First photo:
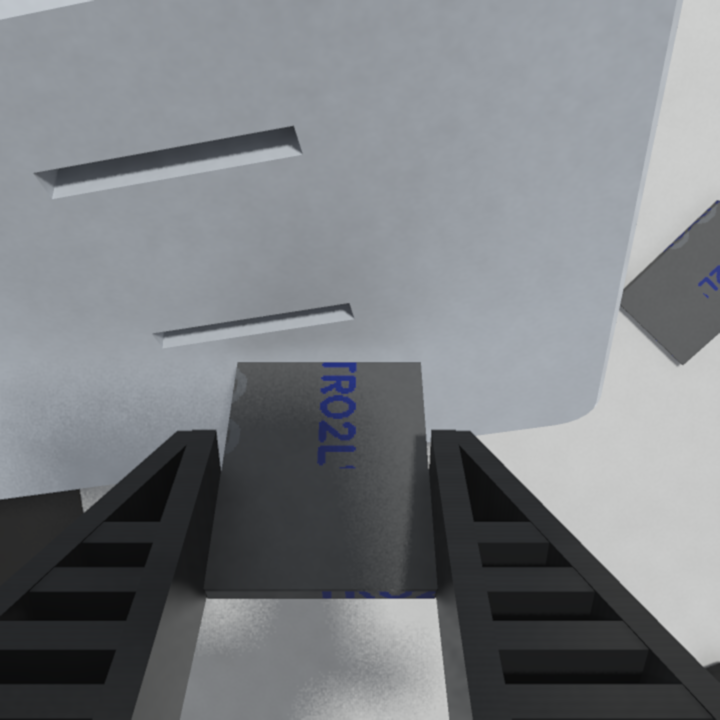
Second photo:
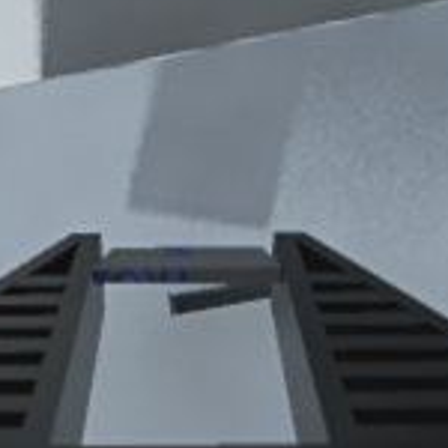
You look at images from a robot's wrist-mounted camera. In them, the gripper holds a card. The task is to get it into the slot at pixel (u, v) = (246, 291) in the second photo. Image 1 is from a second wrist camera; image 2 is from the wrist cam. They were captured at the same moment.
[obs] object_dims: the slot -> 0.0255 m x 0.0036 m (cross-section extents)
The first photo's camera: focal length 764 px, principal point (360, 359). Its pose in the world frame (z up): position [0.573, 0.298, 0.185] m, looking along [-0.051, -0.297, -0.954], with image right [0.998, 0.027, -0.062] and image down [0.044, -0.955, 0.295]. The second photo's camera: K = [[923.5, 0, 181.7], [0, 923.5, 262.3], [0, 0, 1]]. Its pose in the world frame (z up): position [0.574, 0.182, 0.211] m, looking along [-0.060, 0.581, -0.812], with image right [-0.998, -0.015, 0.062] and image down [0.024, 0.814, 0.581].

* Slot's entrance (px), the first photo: (253, 326)
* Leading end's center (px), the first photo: (329, 366)
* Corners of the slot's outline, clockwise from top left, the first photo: (151, 333), (349, 302), (354, 319), (162, 348)
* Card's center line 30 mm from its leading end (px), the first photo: (321, 577)
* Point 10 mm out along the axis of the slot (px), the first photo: (252, 395)
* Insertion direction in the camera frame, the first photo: [-0.07, -0.85, 0.53]
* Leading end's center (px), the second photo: (187, 253)
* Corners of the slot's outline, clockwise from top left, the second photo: (167, 294), (321, 266), (325, 287), (171, 316)
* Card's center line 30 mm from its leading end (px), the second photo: (187, 273)
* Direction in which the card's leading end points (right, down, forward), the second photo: [0.00, -0.10, 1.00]
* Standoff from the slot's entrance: 3 mm
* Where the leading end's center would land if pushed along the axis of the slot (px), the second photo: (188, 255)
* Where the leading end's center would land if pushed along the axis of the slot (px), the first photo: (328, 348)

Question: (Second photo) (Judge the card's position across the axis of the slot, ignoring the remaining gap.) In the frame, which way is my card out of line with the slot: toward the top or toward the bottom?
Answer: top

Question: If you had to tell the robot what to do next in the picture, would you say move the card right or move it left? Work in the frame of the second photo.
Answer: I'd say move it right.

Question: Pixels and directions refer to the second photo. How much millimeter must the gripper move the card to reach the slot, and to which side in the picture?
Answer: 9 mm to the right

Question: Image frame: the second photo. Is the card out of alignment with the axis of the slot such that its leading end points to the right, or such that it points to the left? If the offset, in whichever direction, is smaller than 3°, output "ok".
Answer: Left

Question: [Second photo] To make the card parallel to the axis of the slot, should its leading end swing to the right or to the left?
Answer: Right

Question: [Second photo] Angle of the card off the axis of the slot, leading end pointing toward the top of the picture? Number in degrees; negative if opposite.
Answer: +11

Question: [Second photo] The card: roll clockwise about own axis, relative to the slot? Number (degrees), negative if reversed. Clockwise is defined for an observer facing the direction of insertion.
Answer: +10

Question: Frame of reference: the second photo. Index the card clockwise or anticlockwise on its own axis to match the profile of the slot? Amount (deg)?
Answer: Anticlockwise, 10°

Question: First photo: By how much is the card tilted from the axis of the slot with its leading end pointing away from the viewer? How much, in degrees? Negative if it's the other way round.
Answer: +11

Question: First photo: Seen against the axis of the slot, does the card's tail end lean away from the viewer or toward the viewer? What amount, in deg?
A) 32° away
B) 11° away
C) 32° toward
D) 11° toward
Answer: D
